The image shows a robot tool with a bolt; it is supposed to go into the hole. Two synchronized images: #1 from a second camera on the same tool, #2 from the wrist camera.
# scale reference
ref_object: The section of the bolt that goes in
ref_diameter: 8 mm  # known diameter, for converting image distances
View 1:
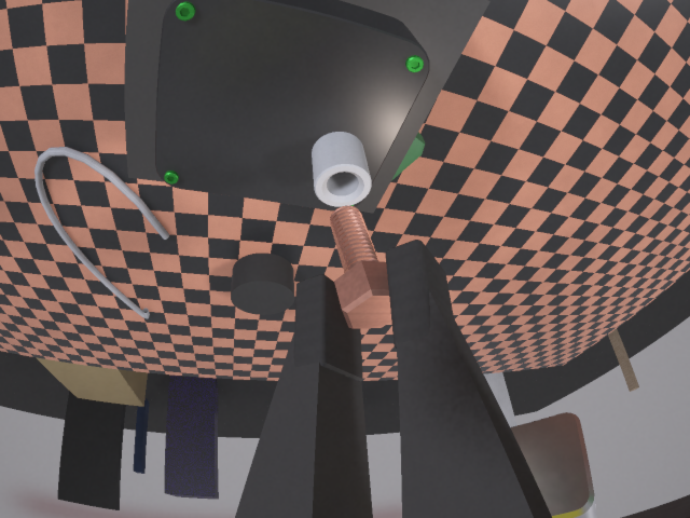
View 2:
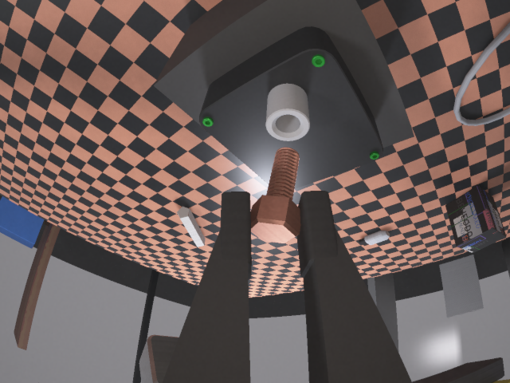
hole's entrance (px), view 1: [343, 187]
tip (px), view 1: [345, 217]
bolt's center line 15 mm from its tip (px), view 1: [360, 263]
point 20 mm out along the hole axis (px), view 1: [352, 245]
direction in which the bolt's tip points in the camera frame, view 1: [-0.22, -0.73, 0.65]
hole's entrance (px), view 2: [287, 126]
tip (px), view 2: [287, 155]
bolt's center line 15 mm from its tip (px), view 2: [280, 193]
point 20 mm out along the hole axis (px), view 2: [288, 172]
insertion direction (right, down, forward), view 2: [0.07, -0.83, 0.56]
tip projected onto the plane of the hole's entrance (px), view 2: [287, 129]
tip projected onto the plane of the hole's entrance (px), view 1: [340, 184]
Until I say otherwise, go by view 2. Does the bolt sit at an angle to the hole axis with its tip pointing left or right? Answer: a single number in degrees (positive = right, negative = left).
8
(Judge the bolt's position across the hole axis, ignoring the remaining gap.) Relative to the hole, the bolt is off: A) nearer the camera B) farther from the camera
B
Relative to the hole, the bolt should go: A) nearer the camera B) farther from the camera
A
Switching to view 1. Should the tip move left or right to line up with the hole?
right
